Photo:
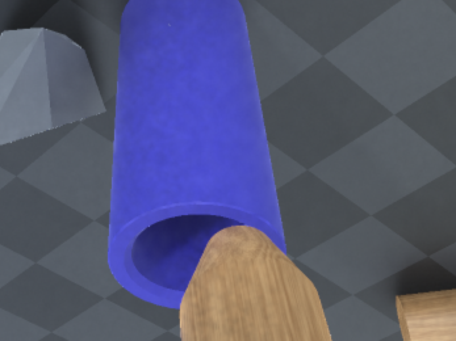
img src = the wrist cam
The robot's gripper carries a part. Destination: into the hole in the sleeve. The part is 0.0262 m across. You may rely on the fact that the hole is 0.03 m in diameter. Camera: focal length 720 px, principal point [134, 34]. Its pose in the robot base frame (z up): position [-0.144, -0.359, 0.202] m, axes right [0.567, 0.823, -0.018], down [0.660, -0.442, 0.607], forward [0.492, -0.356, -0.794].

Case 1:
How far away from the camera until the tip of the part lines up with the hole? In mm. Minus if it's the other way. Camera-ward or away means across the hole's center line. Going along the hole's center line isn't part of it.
14.0
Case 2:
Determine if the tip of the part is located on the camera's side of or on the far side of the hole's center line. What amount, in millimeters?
camera's side, 14.0 mm
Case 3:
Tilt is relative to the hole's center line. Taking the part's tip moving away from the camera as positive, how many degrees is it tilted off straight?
10°
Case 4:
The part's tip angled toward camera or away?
away
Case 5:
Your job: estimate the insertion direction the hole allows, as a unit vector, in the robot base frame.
[0.00, 0.00, -1.00]
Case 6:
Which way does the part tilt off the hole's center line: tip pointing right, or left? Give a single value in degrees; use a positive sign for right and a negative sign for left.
-2
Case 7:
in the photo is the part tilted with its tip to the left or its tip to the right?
left
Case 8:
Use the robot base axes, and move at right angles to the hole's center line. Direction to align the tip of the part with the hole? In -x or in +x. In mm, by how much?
+x, 8.1 mm
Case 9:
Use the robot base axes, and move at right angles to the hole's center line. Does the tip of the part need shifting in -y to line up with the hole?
yes
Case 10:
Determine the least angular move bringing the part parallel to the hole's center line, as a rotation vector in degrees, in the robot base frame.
[7, 8, 0]
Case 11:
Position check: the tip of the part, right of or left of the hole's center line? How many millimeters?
right, 9.2 mm
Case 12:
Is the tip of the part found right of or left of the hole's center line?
right
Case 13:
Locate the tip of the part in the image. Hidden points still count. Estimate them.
[238, 250]
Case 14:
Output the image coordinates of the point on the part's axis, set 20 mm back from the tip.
[252, 330]
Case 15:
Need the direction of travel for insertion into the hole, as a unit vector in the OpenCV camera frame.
[0.02, -0.61, 0.79]
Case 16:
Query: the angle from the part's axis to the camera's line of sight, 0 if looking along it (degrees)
44 degrees
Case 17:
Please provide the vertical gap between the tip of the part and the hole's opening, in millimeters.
8.0 mm
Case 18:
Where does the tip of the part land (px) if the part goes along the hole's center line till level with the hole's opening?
[235, 219]
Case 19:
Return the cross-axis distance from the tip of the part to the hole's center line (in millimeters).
16.7 mm
